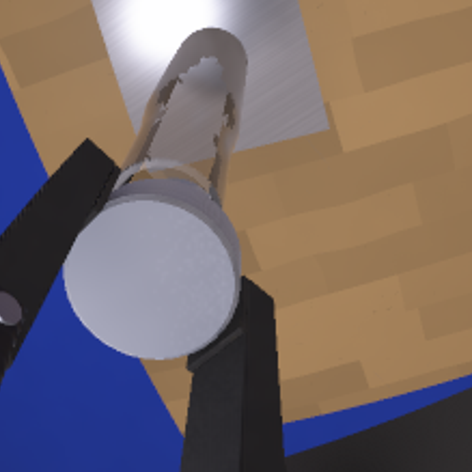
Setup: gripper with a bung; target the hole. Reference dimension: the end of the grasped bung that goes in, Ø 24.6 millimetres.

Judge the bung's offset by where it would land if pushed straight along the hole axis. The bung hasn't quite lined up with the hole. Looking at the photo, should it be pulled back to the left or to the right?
It should be pulled back to the left.
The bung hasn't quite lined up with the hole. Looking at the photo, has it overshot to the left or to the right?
It has overshot to the right.
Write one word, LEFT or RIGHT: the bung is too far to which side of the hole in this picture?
RIGHT
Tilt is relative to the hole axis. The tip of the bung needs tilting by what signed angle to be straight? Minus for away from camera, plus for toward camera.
+11°
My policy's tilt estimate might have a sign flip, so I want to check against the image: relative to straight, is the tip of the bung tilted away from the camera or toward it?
The tip is tilted away from the camera.
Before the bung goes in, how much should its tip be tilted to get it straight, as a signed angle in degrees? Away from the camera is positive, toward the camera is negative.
-11°
